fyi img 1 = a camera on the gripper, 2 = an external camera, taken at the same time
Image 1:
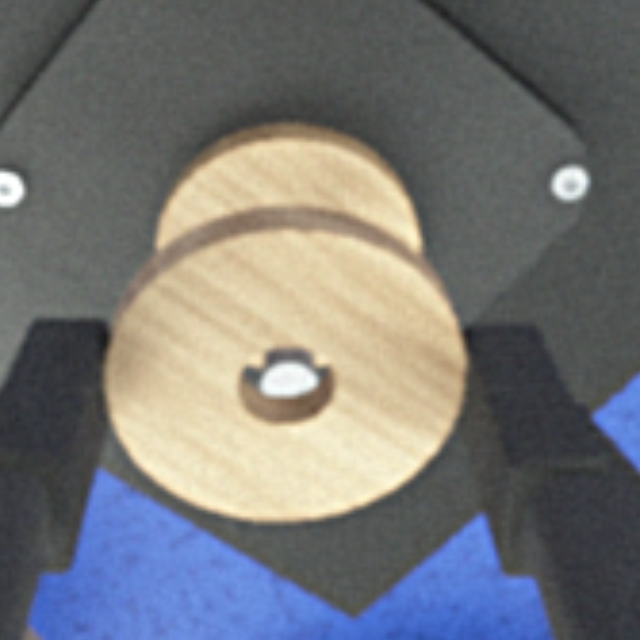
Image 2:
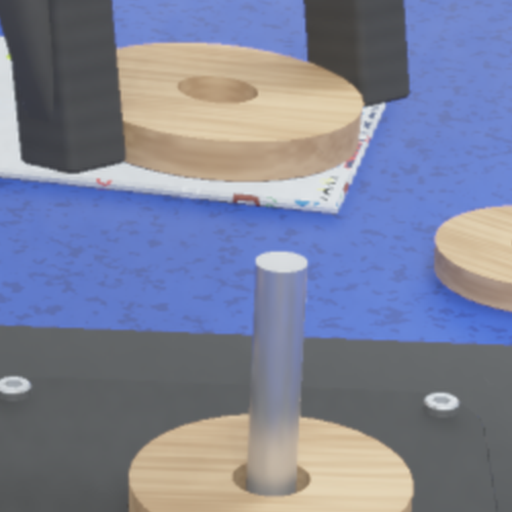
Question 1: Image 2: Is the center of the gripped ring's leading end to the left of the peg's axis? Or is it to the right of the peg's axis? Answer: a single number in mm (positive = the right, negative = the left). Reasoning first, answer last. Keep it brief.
Leading end at (214, 129), peg at (281, 261)
Gap along the axis ≈ 12.7 mm
Pushed straight on, it lands at (210, 228)
Its miss has a component of 72.4 px to the left
Scale that way ≈ 8.45 px/mm
Offset = 72.4 / 8.45 = 8.6 mm
Answer: -8.6
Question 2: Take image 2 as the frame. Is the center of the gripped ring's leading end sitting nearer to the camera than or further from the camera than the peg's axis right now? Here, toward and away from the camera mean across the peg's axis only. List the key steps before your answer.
Image 2: leading end at (214, 129), peg at (281, 261)
Image 1: leading end at (284, 356), peg at (289, 386)
Let g be the gap along the axis, d the offset away from image 2's camera, and s the offset to the right in image 2
s ≈ -8.6 mm
In image 2 it looks 15.2 mm out along the axis: 0.92 g + 0.39 d + 0.01 s = 15.2
In image 1 it looks -3.0 mm out along the axis: 0.58 g - 0.62 d + 0.53 s = -3.0
Solving: g = 12.7 mm, d = 9.3 mm
Answer: Further
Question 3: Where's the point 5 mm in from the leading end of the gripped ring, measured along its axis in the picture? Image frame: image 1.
(286, 386)
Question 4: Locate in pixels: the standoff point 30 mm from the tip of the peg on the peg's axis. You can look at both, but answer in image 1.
(292, 571)
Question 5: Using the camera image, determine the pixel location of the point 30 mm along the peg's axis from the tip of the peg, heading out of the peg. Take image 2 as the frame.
(293, 16)
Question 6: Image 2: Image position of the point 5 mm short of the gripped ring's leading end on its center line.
(217, 89)
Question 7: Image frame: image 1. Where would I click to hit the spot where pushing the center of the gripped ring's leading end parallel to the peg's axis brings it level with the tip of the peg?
(283, 289)
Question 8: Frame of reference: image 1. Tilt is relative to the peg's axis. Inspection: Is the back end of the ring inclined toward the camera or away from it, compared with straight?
The back end is inclined 2° away from the camera.
